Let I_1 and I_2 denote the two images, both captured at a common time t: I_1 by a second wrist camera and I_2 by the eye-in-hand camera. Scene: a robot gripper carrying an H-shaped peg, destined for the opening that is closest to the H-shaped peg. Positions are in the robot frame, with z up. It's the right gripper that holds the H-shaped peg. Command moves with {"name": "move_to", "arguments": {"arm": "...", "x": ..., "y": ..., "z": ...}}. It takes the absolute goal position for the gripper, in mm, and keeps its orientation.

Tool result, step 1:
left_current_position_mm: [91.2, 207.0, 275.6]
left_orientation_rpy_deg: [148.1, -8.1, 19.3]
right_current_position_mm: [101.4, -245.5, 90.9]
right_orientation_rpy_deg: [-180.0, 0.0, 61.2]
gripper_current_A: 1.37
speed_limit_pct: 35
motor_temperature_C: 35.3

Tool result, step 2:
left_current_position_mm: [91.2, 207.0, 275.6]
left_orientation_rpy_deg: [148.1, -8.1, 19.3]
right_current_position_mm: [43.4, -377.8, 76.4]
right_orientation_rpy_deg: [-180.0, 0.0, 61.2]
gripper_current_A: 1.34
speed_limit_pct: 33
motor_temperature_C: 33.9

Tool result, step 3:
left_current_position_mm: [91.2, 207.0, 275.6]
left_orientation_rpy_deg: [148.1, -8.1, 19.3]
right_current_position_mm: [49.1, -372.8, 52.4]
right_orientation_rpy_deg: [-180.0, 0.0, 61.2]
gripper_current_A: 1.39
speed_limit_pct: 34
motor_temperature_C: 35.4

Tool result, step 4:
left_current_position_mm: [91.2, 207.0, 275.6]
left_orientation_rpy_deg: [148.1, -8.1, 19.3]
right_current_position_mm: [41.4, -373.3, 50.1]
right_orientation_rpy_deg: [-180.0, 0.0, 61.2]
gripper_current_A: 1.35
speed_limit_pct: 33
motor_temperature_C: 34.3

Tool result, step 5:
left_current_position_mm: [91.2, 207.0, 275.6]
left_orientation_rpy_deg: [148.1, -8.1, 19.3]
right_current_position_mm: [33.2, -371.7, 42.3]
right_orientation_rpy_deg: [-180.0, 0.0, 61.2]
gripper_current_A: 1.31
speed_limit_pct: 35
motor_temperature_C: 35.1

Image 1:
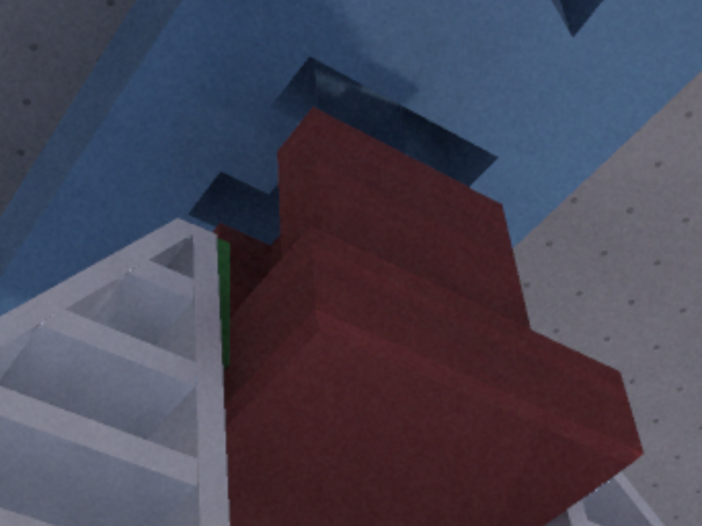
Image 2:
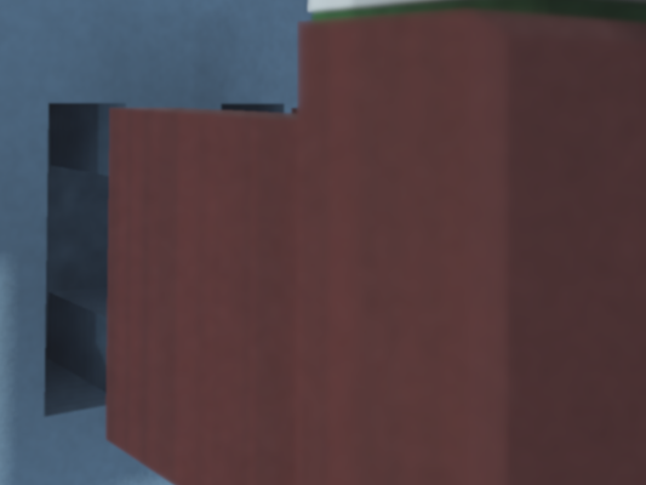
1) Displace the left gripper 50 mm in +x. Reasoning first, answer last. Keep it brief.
Now at [91.2, 207.0, 275.6]
Move by [50.0, 0.0, 0.0]
x: 91.2 + 50.0 = 141.2
y: 207.0 + 0.0 = 207.0
z: 275.6 + 0.0 = 275.6
Answer: {"name": "move_to", "arguments": {"arm": "left", "x": 141.2, "y": 207.0, "z": 275.6}}

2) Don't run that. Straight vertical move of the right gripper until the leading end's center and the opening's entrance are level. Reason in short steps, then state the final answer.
Now at [33.2, -371.7, 42.3]
Move by [0.0, 0.0, -8.7]
x: 33.2 + 0.0 = 33.2
y: -371.7 + 0.0 = -371.7
z: 42.3 - 8.7 = 33.6
Answer: {"name": "move_to", "arguments": {"arm": "right", "x": 33.2, "y": -371.7, "z": 33.6}}

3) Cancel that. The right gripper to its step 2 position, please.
{"name": "move_to", "arguments": {"arm": "right", "x": 43.4, "y": -377.8, "z": 76.4}}
